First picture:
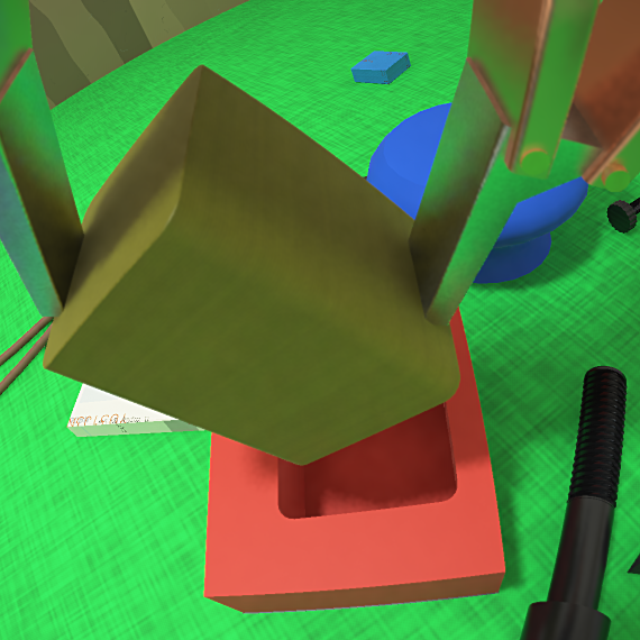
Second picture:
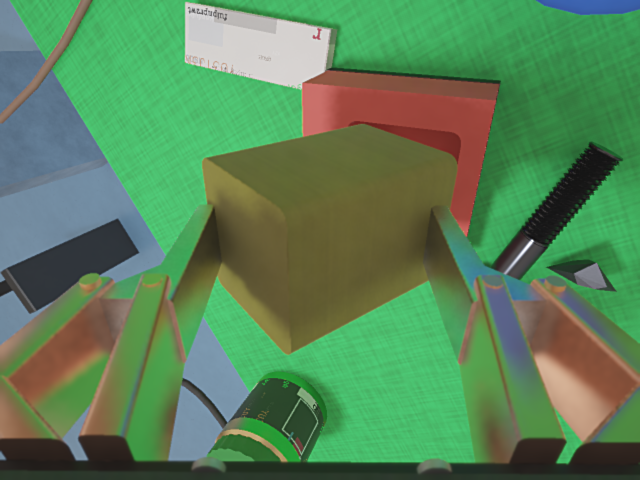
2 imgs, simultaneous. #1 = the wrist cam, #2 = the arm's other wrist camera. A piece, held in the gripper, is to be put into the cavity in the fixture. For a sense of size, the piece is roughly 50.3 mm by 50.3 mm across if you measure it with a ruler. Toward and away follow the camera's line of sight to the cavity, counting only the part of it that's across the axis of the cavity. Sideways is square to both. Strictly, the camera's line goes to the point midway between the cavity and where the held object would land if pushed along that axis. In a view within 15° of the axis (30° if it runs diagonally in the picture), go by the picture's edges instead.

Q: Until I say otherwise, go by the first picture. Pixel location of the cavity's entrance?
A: [361, 427]

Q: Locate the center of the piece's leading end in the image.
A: [361, 345]

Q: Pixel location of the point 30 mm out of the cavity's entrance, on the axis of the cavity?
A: [338, 374]

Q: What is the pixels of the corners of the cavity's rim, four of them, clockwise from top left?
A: [277, 368], [434, 340], [459, 499], [277, 520]

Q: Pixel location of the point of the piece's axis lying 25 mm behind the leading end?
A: [285, 300]

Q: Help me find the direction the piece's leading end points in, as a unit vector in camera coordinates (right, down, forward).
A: [0.79, 0.31, 0.53]

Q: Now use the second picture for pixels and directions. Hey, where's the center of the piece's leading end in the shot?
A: [395, 199]

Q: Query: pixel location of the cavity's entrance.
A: [396, 180]

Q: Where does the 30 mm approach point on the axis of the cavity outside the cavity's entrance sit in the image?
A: [379, 208]

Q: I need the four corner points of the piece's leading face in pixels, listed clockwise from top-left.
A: [357, 121], [460, 157], [436, 282], [350, 229]

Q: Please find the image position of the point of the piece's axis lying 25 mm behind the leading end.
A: [347, 217]

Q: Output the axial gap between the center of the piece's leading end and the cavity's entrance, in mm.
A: 32 mm

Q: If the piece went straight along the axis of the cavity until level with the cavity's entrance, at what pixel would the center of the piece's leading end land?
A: [412, 170]

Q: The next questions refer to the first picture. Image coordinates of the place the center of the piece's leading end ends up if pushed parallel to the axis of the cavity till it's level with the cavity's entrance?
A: [381, 405]

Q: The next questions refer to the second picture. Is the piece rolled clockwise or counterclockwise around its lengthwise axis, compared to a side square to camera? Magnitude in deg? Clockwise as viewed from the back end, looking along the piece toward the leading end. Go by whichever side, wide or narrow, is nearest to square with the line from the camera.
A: Clockwise, 35°

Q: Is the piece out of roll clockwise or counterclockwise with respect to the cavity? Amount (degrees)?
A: 0°

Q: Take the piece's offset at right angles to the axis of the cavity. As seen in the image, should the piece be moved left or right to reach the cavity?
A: Left

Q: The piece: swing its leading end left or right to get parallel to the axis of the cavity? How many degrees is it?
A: Left, 29°

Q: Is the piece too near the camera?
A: Yes

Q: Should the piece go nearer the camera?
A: No
